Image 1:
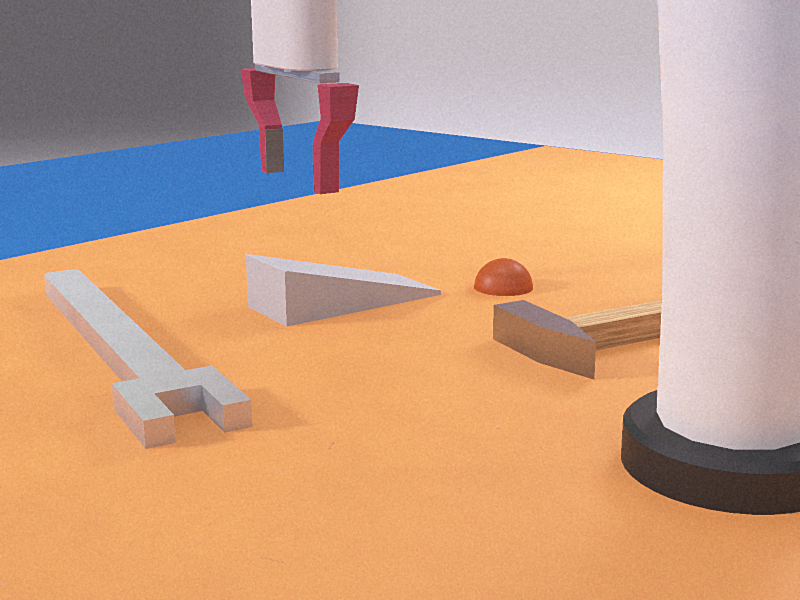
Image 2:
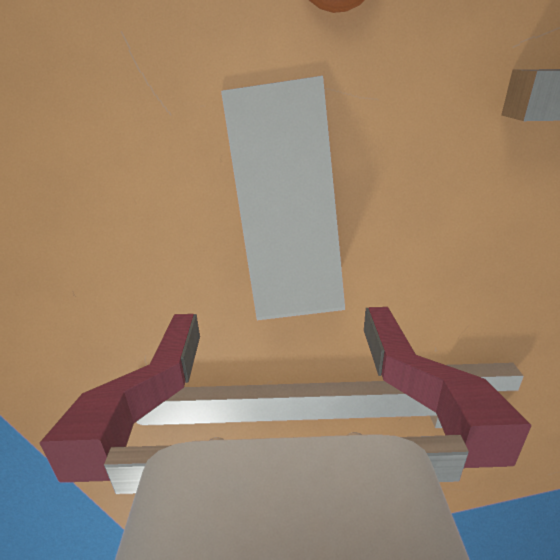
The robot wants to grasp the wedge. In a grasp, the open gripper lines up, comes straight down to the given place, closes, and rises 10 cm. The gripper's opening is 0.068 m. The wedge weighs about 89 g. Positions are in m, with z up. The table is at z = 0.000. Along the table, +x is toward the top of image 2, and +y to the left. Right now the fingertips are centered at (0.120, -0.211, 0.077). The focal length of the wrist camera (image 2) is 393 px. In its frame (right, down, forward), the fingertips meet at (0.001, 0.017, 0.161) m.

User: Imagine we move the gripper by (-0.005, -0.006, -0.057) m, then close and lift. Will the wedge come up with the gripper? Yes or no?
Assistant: Yes

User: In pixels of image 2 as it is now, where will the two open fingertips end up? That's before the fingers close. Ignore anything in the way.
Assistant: (228, 270) and (353, 266)

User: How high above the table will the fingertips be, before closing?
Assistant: 0.021 m
